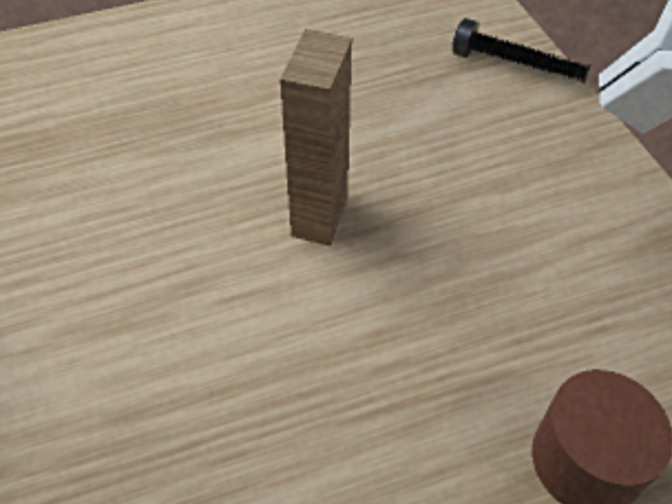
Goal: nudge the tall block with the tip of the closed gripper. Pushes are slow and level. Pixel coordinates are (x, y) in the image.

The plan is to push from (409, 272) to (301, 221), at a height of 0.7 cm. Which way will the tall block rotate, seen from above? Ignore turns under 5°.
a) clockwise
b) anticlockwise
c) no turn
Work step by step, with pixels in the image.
In the image, it goes mostly left.
The center of mass is at (318, 146). Projected to the push's height, it's at (319, 207).
The push's line passes below the center of mass.
Pushing left, below the center of mass, turns it clockwise.
Answer: a
